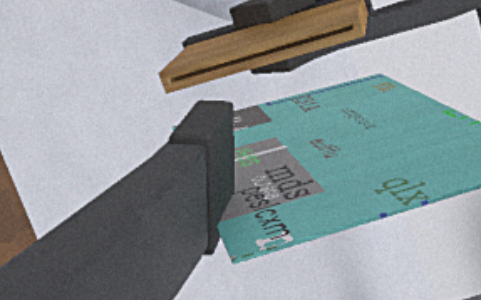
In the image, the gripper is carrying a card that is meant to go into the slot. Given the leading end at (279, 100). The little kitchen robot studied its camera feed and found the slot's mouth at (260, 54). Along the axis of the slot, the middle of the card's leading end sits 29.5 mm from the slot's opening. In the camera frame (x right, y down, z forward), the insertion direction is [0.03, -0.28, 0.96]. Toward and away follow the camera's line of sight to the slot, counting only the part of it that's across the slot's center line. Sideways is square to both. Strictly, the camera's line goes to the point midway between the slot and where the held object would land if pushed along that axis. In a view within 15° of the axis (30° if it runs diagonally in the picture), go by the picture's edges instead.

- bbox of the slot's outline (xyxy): [172, 26, 349, 82]
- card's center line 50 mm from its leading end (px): (337, 150)
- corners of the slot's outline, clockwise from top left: (172, 78), (348, 26), (349, 31), (174, 82)
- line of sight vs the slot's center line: 16 deg
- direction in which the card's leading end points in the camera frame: [-0.32, -0.20, 0.93]
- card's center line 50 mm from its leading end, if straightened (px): (246, 174)
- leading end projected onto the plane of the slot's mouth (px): (293, 71)
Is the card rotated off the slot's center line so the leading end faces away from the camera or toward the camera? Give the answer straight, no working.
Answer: away
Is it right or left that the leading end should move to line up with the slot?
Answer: left
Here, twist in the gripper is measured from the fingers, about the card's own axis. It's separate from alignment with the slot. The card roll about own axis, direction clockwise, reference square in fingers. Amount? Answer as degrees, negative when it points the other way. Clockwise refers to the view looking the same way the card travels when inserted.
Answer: -13
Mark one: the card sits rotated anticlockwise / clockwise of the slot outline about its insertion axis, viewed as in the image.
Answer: clockwise
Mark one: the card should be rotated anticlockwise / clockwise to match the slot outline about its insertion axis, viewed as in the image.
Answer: anticlockwise
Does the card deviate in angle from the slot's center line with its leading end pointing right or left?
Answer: left
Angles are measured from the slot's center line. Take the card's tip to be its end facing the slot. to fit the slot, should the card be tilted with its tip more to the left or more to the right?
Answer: right
